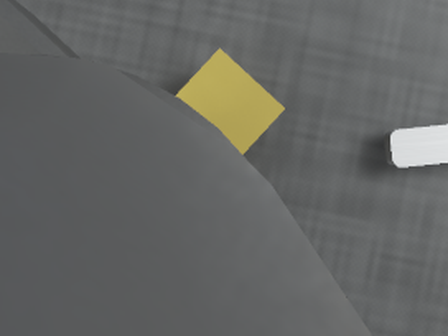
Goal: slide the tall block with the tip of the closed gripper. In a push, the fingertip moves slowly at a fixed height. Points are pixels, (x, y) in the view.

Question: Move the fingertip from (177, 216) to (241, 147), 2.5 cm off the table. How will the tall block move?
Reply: It slides, and turns counterclockwise by about 25° (seen from above).
